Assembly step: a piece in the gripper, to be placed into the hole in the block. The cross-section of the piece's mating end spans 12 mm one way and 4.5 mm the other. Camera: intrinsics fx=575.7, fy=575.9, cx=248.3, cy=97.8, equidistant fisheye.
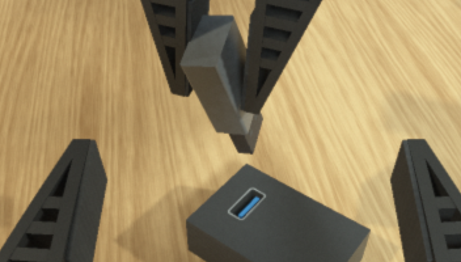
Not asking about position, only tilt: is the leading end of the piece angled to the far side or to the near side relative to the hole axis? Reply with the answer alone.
far side

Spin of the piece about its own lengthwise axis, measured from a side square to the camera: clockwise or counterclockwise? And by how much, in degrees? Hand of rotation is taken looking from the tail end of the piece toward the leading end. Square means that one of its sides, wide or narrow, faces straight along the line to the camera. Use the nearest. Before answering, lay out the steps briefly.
Across its leading end, its midline runs from [243, 135] to [258, 136]
Square to the camera, that would run from [243, 139] to [258, 132]
So it's rolled about 34° clockwise
=> 34 deg clockwise

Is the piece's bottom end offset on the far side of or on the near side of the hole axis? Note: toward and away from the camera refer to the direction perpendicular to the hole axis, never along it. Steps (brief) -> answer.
Leading end at [251, 135], hole at [247, 203]
Gap along the axis ≈ 33.8 mm
Pushed straight in, it lands at [247, 214]
Its miss has a component of 10.8 px to the near side
Scale that way ≈ 2.4 px/mm
Offset = 10.8 / 2.4 = 4.5 mm
=> near side

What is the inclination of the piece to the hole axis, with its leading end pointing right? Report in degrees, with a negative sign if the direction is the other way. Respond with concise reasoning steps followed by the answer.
Leading end at [251, 135]
30 mm back along its center line: [218, 65]
If it were straight, that would be at [255, 43]
The difference has a component of 34.7 px left
At about 4.21 px/mm, that's 34.7 / 4.21 = 8.2 mm
Its tail end leans asin(8.2 / 30) = 16° that way, so its leading end points right
=> +16

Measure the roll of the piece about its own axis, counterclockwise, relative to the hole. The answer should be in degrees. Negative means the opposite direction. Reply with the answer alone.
+20

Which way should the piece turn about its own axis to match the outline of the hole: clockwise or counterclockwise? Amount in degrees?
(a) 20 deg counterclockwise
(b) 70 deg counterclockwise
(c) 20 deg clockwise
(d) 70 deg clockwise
c

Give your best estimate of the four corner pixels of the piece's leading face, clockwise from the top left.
[248, 117], [263, 118], [253, 154], [237, 153]
